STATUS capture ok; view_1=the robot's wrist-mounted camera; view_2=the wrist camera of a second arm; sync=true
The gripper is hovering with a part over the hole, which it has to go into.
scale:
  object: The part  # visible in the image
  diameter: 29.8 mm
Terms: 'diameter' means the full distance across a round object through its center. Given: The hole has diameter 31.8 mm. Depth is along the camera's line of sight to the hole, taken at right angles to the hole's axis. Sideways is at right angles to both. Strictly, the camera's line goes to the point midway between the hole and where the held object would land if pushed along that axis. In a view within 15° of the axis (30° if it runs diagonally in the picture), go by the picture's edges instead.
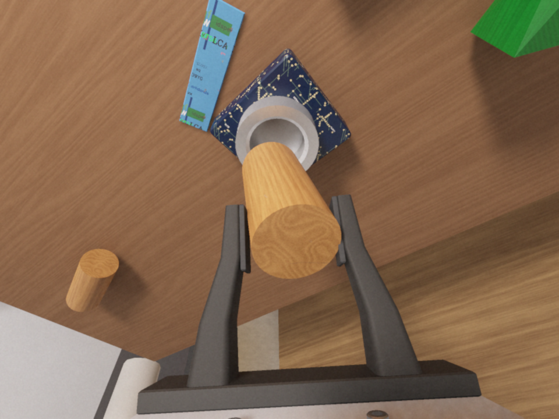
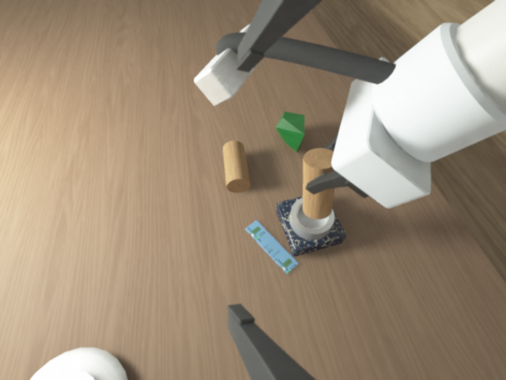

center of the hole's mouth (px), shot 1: (277, 147)
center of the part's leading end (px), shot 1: (270, 170)
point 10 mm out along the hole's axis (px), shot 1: (277, 155)
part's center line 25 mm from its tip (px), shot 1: (278, 190)
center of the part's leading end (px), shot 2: (317, 208)
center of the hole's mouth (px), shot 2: (312, 214)
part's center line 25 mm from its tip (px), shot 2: (318, 191)
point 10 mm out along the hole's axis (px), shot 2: (314, 209)
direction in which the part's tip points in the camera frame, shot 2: [0.11, 0.72, 0.68]
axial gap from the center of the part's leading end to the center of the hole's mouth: 20 mm
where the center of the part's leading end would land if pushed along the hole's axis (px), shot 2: (314, 217)
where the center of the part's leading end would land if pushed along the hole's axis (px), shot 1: (270, 151)
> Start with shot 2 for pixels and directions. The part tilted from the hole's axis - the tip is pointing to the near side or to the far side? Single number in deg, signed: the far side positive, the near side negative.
-8.7
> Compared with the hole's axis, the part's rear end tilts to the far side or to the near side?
far side
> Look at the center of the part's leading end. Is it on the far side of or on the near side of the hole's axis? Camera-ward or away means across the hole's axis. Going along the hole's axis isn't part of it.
near side
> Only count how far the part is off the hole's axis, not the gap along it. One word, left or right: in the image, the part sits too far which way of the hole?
right
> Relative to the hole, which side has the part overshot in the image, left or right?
Right
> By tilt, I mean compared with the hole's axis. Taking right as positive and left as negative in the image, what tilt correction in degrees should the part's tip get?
-9.3°
